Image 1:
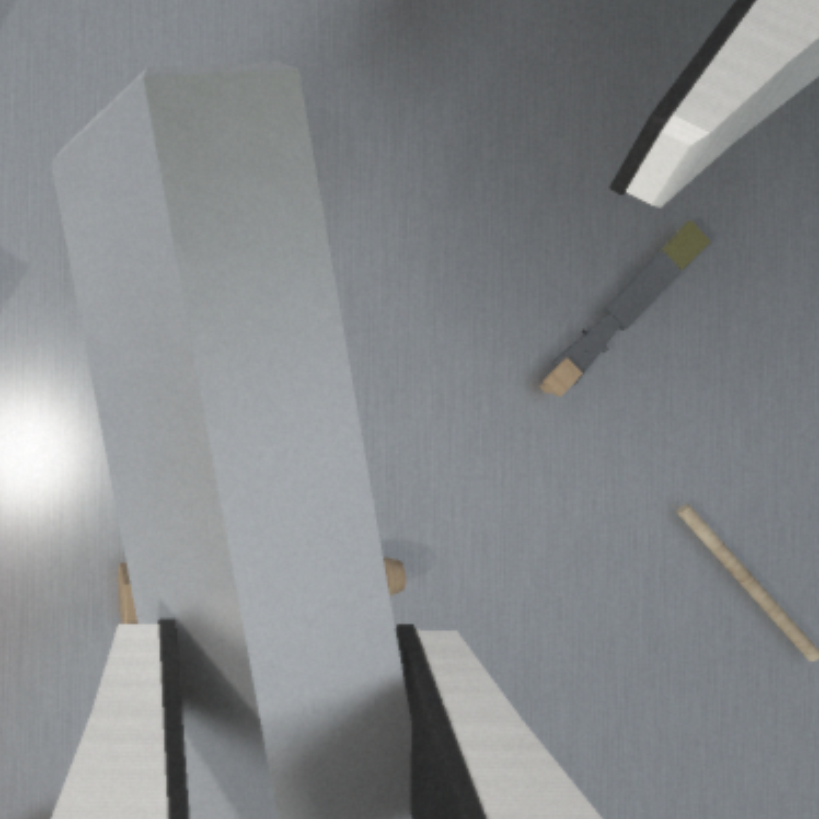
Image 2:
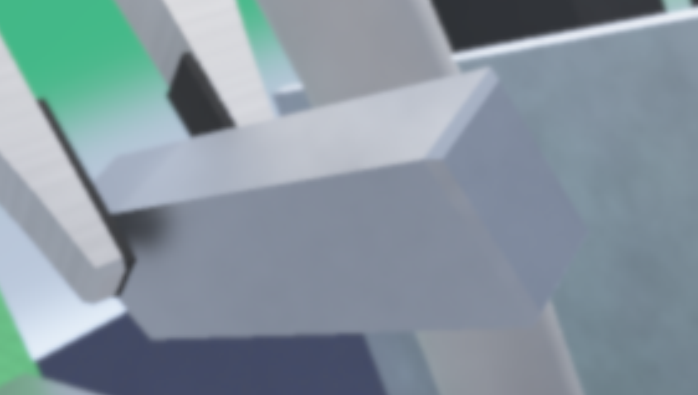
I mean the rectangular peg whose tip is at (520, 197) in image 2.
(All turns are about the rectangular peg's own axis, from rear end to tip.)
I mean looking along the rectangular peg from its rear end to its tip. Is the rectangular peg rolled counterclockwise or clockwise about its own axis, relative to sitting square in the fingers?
Clockwise
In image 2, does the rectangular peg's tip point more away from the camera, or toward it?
Toward
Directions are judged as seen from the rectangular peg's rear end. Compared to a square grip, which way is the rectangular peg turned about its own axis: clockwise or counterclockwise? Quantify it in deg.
22.4 degrees clockwise
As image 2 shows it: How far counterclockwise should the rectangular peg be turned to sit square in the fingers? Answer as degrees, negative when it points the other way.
-22.4
